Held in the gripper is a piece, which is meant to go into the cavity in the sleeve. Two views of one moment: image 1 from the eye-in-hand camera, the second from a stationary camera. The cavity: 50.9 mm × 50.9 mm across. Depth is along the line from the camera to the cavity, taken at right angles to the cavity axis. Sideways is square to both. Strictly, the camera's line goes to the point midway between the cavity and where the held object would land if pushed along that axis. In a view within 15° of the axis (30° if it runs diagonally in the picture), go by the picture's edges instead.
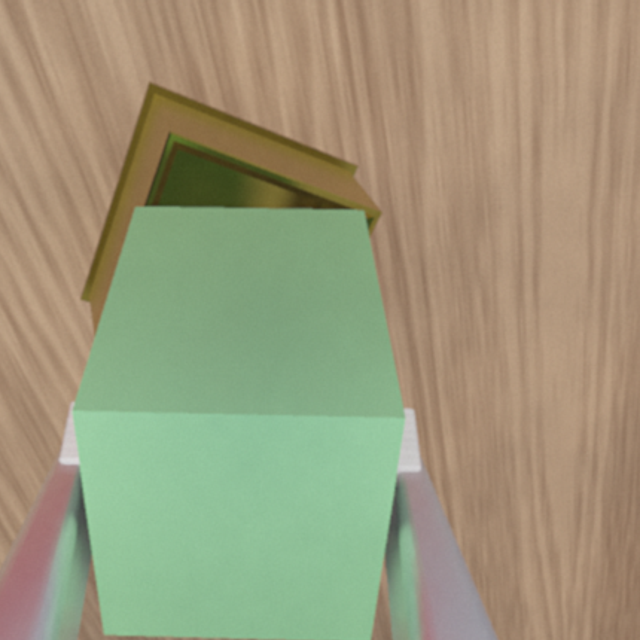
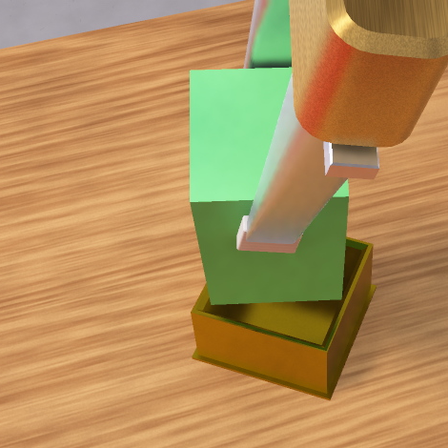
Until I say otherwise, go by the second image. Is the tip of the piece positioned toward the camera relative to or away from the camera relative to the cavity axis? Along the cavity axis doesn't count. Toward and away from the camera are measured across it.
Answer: toward
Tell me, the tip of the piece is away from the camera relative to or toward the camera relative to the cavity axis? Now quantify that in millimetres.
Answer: toward, 1 mm
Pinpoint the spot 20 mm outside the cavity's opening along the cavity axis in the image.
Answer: (282, 246)
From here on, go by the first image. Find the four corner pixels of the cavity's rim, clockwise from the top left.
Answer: (178, 152), (364, 221), (282, 387), (112, 340)
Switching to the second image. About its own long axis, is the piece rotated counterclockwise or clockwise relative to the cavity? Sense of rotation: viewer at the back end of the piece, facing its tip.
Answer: counterclockwise
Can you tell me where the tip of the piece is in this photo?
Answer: (274, 243)
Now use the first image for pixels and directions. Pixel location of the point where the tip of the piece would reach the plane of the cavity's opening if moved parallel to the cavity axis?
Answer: (230, 271)
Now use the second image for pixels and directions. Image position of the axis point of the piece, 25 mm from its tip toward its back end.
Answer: (272, 213)
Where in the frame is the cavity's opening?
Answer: (284, 276)
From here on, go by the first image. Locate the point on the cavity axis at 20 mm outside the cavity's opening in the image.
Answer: (251, 318)
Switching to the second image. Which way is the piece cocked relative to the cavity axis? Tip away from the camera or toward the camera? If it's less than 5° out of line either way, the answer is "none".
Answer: away
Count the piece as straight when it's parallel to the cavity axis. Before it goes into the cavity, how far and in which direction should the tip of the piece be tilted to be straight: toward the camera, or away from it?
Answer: 12° toward the camera
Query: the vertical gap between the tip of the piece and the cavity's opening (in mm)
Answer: 23 mm
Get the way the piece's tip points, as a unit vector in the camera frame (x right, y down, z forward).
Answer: [-0.04, 0.41, 0.91]
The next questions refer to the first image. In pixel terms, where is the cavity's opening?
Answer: (236, 282)
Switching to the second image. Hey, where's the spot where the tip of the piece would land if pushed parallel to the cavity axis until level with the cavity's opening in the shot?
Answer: (276, 279)
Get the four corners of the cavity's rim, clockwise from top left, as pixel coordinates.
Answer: (249, 216), (362, 247), (321, 342), (202, 307)
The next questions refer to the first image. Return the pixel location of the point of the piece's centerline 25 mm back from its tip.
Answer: (245, 367)
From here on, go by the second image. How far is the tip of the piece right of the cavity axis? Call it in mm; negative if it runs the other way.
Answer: -3
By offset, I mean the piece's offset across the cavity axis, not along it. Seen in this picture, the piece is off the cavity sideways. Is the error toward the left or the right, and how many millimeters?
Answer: Toward the left, 3 mm
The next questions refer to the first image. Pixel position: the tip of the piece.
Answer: (248, 313)
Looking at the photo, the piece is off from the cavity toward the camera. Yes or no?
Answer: Yes
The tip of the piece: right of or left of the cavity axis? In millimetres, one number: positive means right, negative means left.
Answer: 0
